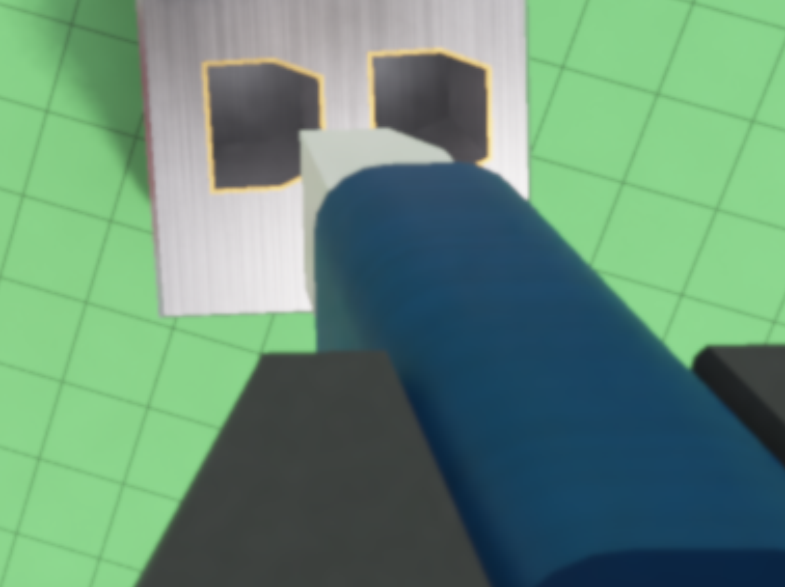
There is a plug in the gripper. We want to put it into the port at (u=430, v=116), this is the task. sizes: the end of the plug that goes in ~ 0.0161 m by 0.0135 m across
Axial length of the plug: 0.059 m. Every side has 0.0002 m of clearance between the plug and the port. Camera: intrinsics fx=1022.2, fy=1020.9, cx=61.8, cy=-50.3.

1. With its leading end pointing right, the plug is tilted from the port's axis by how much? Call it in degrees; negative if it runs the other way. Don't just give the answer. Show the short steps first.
Leading end at (372, 207)
30 mm back along its center line: (471, 382)
If it were straight, that would be at (471, 382)
The difference has a component of 0.0 px right
At about 15.07 px/mm, that's 0.0 / 15.07 = 0.0 mm
Its tail end leans asin(0.0 / 30) = 0° that way
Answer: 0
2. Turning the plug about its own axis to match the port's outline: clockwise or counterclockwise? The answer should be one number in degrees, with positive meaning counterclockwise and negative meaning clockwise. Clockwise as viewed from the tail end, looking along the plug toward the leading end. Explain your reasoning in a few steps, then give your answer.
Across its leading end, its midline runs from (301, 208) to (444, 205)
Matched to the port, that would run from (301, 210) to (443, 204)
So it's rolled about 1° clockwise
Answer: 1
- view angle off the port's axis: 23 degrees
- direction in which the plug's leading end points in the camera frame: [0.07, -0.15, 0.99]
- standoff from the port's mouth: 30.5 mm
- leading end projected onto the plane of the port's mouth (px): (318, 111)
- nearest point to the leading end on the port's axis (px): (519, 215)
